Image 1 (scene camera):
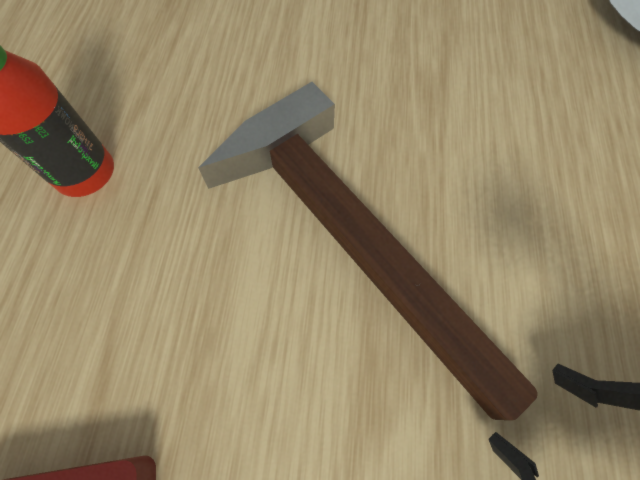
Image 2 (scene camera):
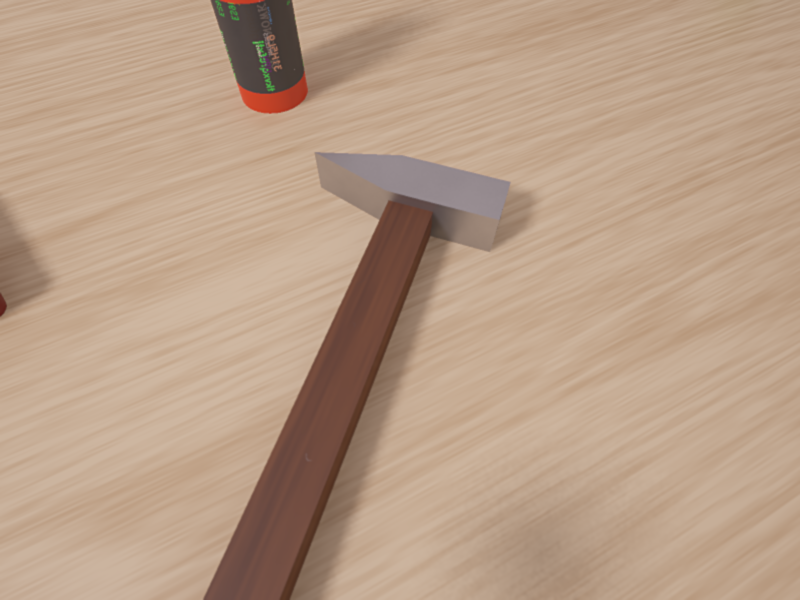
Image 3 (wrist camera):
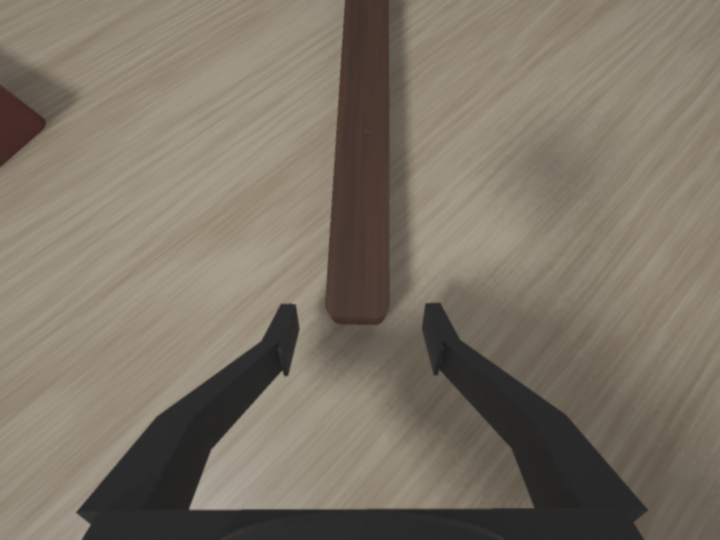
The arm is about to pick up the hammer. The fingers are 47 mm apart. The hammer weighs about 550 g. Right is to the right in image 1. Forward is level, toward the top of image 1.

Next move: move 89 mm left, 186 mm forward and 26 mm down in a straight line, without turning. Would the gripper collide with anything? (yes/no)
yes
